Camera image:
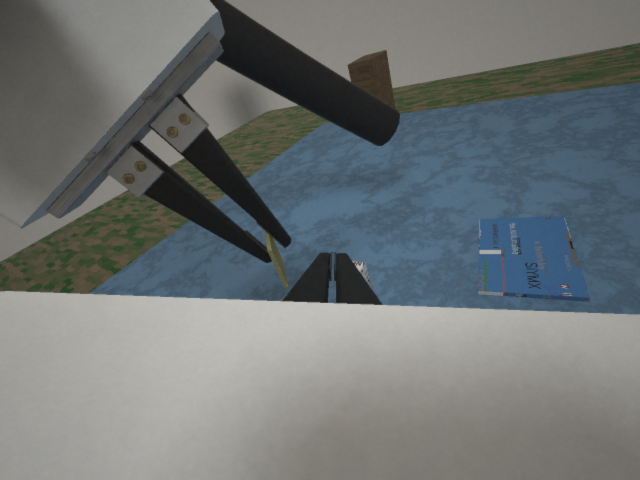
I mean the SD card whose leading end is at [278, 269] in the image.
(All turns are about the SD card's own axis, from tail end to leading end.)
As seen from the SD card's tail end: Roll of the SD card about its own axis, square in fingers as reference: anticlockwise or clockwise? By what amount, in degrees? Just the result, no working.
23 degrees anticlockwise
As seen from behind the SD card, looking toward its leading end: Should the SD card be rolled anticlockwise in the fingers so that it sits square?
No
